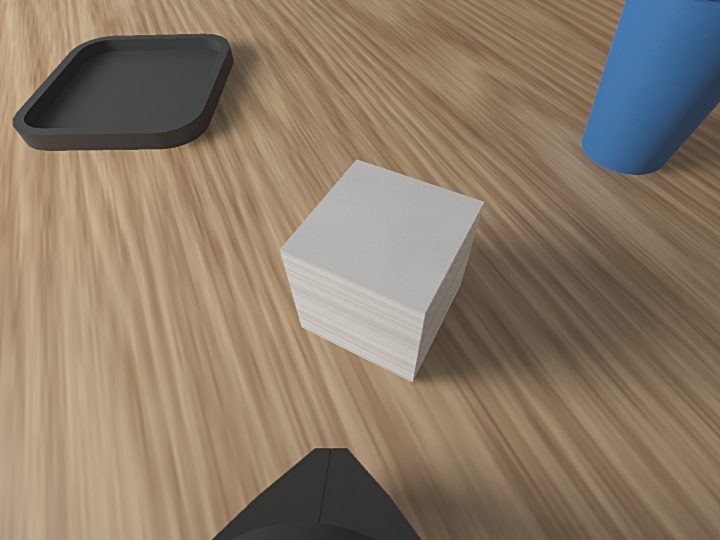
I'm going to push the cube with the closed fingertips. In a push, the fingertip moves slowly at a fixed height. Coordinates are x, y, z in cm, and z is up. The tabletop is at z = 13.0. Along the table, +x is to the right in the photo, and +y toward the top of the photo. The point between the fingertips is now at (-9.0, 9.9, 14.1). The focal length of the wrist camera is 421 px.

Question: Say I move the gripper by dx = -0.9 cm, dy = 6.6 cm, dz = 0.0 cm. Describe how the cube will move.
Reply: It slides, and turns clockwise by about 20° (seen from above).
